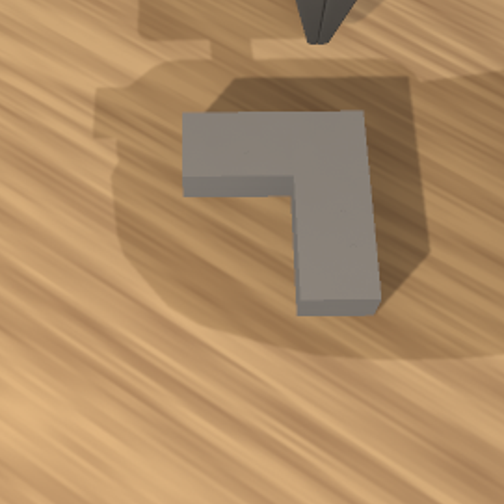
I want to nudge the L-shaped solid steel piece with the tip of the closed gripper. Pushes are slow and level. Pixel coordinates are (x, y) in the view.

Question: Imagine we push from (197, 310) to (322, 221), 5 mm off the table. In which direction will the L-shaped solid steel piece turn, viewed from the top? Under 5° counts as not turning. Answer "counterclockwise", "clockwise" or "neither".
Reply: counterclockwise
